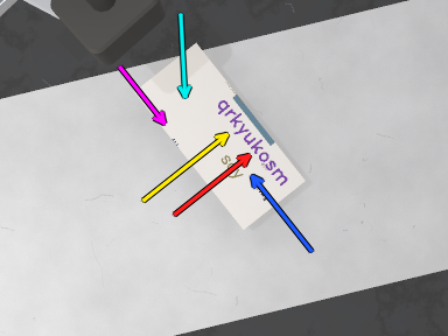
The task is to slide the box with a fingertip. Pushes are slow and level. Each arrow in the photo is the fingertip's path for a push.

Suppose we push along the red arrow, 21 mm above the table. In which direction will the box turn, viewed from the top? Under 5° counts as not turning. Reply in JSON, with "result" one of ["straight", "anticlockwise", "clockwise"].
{"result": "anticlockwise"}

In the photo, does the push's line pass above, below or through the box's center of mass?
Below it

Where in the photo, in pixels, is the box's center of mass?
(220, 138)

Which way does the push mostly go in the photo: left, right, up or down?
right
